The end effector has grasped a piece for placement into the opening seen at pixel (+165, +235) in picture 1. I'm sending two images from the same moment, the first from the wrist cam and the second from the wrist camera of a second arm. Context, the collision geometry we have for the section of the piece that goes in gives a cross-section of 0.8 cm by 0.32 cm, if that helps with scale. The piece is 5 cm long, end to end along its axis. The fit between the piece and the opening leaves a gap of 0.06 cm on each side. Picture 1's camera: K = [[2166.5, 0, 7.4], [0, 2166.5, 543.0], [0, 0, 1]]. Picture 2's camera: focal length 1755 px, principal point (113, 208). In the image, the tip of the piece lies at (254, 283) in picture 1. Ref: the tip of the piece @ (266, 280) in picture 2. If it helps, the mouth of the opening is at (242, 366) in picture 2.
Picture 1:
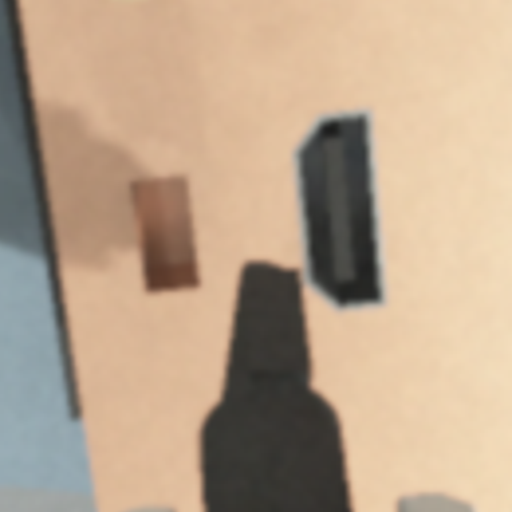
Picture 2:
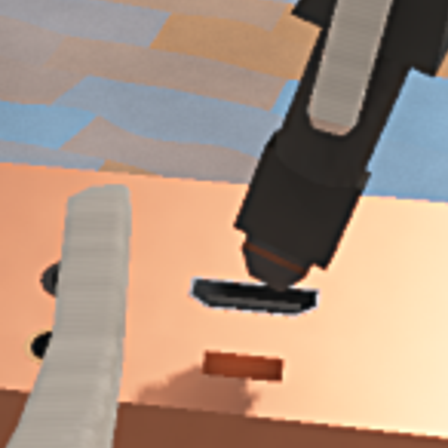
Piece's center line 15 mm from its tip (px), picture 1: (267, 416)
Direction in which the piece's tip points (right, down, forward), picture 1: [0.02, -0.68, 0.73]
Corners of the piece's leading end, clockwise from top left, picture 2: (252, 269), (285, 284), (281, 292), (248, 276)
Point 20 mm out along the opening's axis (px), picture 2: (251, 220)
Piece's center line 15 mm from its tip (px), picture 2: (311, 176)
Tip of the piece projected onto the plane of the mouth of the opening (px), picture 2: (263, 333)
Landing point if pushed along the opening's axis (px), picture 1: (252, 247)
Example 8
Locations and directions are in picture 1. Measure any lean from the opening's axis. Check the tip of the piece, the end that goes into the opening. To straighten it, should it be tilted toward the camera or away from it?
Away from it
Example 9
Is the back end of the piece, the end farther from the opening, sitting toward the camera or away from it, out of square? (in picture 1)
Away from it
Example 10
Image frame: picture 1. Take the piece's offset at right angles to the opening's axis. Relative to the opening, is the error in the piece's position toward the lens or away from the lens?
Away from the lens
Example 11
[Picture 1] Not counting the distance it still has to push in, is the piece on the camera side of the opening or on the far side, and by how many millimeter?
On the far side, 1 mm.
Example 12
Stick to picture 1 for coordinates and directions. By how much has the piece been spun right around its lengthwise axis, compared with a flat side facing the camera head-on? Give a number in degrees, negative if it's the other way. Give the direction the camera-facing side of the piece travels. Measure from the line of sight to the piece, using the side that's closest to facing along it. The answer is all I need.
12
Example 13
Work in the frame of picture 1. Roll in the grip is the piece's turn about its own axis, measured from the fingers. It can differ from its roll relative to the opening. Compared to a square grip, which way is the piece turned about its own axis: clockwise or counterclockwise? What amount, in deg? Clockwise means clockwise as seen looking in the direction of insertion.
Clockwise, 8°
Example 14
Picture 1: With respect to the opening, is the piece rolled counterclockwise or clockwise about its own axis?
Clockwise
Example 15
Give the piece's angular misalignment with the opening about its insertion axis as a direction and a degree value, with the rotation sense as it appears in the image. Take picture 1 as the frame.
clockwise 13 deg
